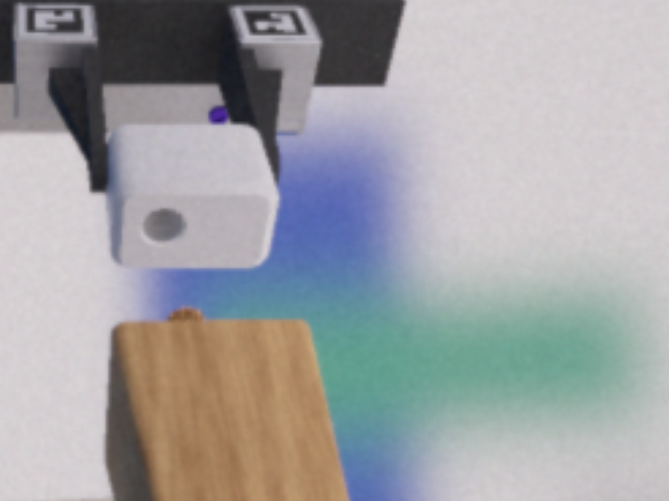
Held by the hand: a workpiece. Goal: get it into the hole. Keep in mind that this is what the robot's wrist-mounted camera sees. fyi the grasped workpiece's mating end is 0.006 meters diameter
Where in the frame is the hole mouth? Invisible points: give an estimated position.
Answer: (163, 227)

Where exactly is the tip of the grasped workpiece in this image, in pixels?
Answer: (184, 322)

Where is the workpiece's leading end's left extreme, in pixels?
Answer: (165, 326)

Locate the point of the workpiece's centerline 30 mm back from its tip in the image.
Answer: (218, 466)

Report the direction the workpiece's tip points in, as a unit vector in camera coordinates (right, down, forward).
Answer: [-0.05, -0.59, 0.80]

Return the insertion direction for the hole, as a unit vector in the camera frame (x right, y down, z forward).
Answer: [-0.03, -0.66, 0.75]

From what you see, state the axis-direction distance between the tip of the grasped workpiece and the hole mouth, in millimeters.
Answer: 29.3 mm

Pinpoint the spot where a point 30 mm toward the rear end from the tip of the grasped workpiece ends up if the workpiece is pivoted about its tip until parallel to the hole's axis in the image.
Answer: (211, 480)

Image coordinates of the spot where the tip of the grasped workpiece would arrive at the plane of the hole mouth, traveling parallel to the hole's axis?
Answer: (164, 207)

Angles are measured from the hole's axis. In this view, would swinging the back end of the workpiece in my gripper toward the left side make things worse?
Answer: No

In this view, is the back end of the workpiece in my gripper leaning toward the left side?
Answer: No

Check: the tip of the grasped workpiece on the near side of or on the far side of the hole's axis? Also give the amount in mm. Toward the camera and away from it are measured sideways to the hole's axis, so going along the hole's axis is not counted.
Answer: Near side, 4.0 mm

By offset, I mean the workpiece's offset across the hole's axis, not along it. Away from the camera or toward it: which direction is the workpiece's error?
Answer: Toward the camera.

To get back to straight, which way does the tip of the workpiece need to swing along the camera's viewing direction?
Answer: Toward the camera

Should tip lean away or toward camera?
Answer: toward
